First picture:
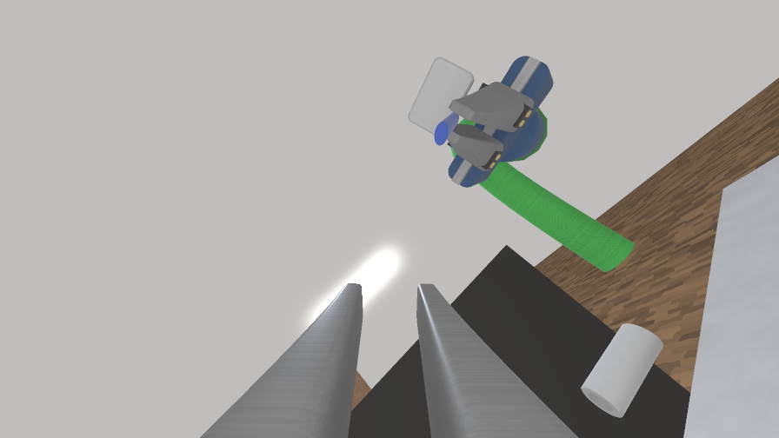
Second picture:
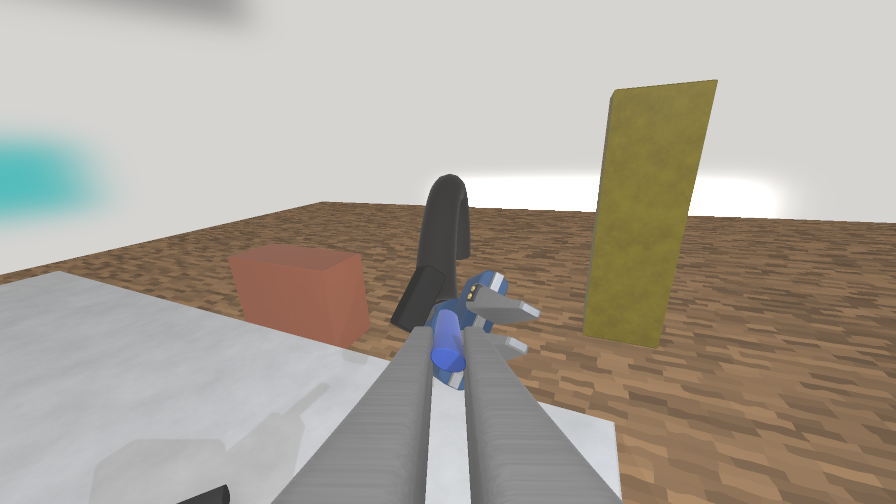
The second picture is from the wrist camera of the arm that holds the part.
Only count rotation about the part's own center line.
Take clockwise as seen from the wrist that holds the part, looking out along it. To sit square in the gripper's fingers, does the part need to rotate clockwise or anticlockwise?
Anticlockwise
